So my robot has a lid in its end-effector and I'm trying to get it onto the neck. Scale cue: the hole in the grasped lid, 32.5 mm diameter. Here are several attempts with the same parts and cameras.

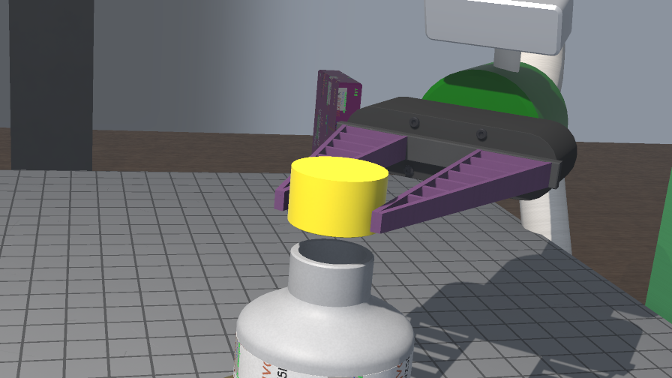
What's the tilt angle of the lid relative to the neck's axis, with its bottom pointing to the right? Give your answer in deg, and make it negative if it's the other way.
0
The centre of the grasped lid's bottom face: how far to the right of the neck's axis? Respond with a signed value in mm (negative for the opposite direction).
0
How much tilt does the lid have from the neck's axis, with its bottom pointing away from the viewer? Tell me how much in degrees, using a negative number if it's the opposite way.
0
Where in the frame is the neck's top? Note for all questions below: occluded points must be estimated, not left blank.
(332, 252)
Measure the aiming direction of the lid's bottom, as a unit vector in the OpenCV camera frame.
[-0.08, 0.96, 0.27]

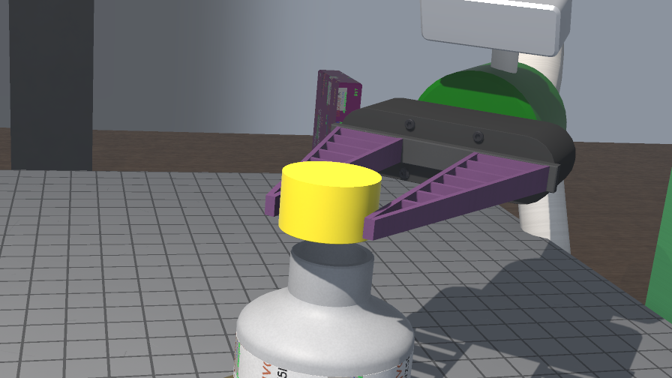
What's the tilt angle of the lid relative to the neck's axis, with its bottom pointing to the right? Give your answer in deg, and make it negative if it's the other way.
0
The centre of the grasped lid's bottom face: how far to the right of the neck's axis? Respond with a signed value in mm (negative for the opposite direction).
-3
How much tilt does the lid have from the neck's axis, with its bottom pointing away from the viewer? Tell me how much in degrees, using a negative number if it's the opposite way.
0
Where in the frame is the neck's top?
(332, 252)
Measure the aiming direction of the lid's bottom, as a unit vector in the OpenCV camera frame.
[-0.08, 0.96, 0.26]

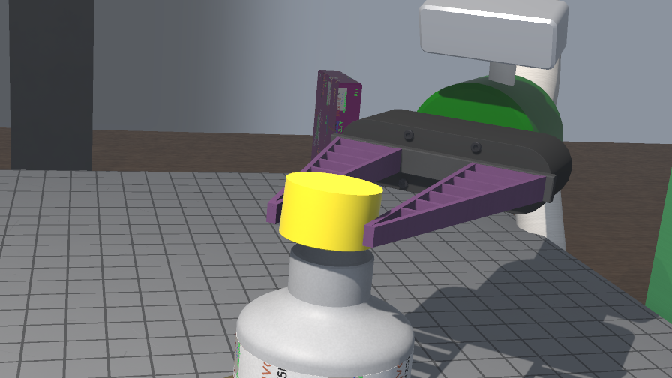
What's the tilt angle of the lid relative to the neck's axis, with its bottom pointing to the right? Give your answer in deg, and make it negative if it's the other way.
-3
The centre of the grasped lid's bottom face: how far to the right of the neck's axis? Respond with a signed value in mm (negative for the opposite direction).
-3
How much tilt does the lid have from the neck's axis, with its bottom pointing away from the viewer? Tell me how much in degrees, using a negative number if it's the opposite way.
-4
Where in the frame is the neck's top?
(332, 252)
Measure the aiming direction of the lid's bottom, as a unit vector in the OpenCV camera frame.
[-0.14, 0.97, 0.20]

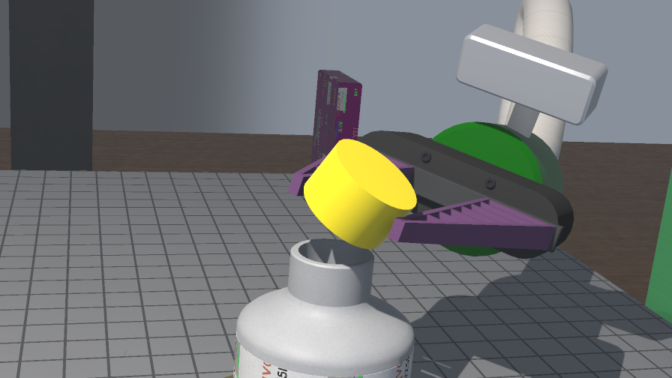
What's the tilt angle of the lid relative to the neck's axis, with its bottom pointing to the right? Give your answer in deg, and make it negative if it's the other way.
-31
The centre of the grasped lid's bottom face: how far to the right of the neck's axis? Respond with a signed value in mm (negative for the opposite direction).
3
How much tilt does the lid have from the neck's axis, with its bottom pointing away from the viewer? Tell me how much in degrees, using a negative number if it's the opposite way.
14
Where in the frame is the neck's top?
(332, 252)
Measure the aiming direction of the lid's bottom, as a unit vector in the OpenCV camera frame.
[-0.58, 0.70, 0.42]

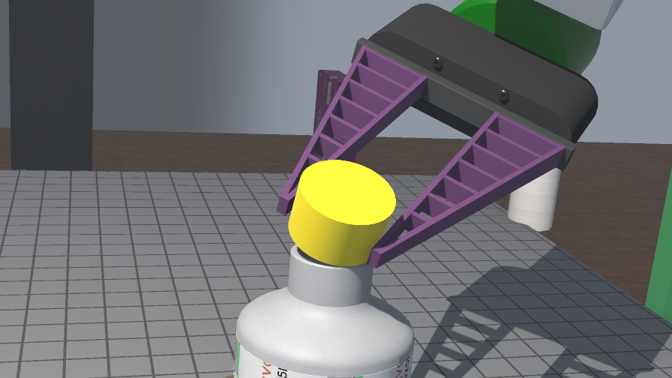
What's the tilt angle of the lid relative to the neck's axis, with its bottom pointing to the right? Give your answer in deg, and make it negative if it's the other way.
-9
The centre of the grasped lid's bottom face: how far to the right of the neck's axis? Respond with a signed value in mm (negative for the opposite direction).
0
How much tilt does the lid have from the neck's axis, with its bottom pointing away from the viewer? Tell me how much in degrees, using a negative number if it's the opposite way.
23
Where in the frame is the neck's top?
(332, 252)
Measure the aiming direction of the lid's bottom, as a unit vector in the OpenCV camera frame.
[-0.23, 0.76, 0.61]

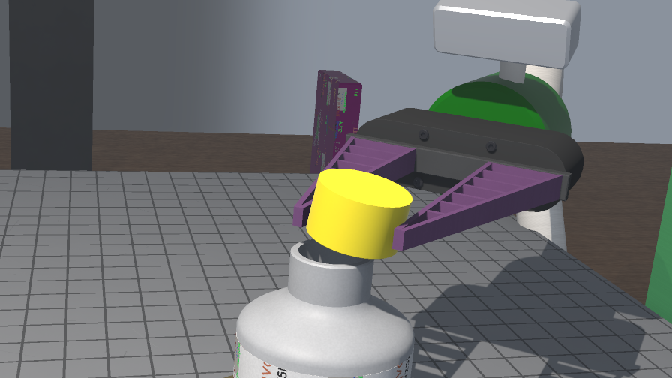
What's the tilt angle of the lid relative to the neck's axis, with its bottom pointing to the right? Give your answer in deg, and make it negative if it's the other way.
-9
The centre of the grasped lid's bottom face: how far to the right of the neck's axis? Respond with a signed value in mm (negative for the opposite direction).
7
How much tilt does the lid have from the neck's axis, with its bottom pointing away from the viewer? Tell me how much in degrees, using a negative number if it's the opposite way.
4
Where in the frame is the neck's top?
(332, 252)
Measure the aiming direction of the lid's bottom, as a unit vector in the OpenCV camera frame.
[-0.23, 0.91, 0.33]

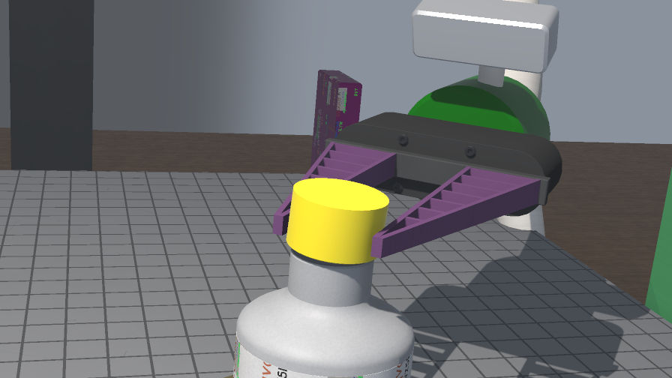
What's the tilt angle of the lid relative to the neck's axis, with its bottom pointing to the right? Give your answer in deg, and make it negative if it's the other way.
-3
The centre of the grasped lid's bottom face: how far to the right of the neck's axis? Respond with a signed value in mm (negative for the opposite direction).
0
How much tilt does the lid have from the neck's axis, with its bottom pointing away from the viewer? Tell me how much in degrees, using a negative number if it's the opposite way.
2
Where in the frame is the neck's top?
(332, 252)
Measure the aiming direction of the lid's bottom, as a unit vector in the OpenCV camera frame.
[-0.14, 0.94, 0.30]

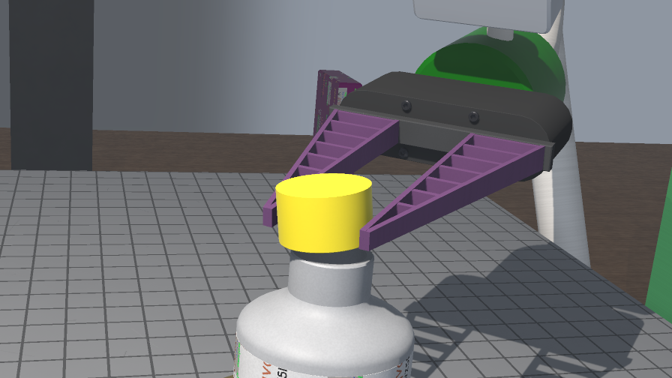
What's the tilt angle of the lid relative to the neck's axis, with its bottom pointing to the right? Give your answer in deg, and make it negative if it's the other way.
7
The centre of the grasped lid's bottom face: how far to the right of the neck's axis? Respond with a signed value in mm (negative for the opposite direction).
-3
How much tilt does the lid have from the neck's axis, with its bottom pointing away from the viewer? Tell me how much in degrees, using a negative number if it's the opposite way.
-1
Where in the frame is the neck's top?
(332, 252)
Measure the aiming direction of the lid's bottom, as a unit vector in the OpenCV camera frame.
[0.05, 0.97, 0.26]
